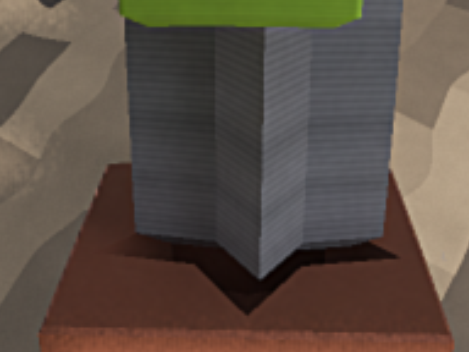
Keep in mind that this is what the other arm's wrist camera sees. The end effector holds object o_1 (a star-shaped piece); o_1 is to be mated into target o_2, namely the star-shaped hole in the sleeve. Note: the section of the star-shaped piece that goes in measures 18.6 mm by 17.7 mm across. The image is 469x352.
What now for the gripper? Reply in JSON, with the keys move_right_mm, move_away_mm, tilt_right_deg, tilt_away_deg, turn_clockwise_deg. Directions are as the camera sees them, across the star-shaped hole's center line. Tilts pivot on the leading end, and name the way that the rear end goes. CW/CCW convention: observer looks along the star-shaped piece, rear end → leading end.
{"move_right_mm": -0.8, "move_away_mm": 0.1, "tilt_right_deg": 0, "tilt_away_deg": 0, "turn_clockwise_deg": 0}
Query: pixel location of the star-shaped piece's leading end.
[258, 229]
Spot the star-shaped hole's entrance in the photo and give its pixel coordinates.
[248, 231]
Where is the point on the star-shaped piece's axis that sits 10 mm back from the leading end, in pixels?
[261, 109]
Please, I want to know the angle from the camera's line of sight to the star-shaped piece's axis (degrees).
63°
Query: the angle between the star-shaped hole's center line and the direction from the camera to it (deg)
63°
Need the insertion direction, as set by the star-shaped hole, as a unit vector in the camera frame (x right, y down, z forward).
[0.01, 0.83, 0.56]
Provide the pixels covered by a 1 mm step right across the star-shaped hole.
12.7
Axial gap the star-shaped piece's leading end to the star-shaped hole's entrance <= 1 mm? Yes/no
yes
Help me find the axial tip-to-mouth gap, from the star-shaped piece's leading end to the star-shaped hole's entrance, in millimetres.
0.2 mm
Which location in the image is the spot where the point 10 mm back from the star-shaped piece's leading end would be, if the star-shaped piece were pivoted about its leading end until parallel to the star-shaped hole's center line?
[261, 109]
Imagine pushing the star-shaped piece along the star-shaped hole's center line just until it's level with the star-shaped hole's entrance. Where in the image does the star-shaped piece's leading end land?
[258, 231]
